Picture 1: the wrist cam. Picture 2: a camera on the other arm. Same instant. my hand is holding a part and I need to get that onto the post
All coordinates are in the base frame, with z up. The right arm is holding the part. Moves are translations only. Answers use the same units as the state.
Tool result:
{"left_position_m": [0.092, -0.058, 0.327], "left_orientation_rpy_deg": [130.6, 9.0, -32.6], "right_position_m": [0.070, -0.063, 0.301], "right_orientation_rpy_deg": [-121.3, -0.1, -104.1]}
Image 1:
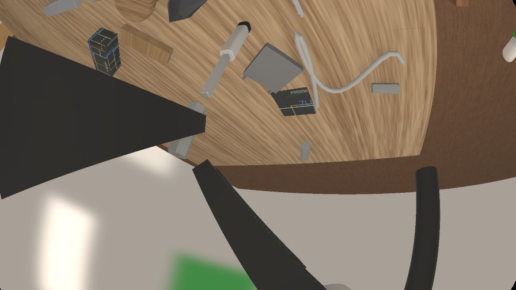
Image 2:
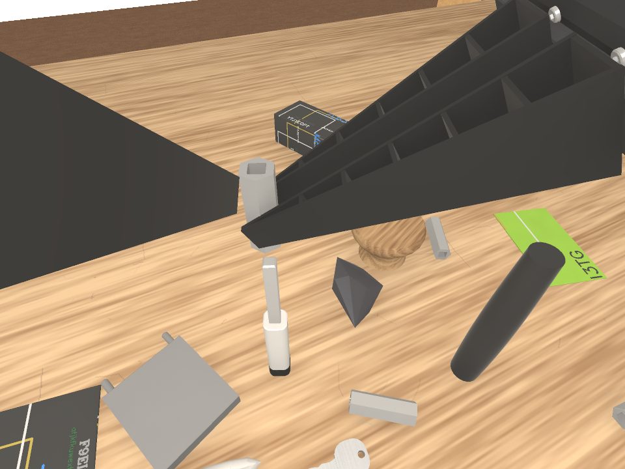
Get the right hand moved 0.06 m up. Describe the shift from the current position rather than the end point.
[0.000, 0.000, 0.060]
